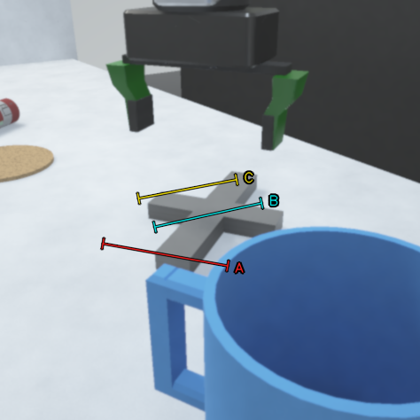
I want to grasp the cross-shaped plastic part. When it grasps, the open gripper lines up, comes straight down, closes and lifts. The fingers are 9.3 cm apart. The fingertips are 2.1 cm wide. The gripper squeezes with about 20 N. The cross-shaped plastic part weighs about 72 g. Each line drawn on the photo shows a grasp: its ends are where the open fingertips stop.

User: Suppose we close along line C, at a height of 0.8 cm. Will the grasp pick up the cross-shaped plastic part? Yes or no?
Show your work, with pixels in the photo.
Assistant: Open fingertips: (138, 198) and (236, 179)
Way in: a finger hits the cross-shaped plastic part at (243, 178).
Answer: No
